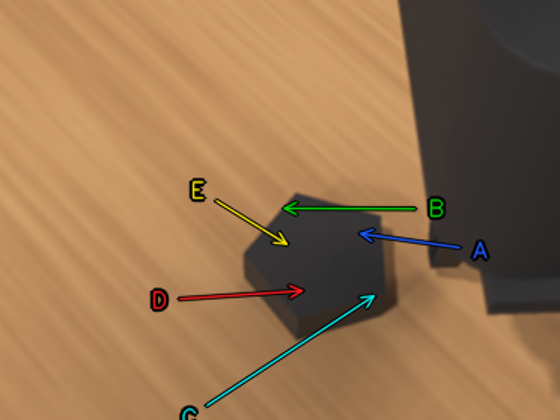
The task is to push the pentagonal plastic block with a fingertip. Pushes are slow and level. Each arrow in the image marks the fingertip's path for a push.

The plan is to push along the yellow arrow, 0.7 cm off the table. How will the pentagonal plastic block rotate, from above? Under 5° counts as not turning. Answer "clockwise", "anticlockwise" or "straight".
straight
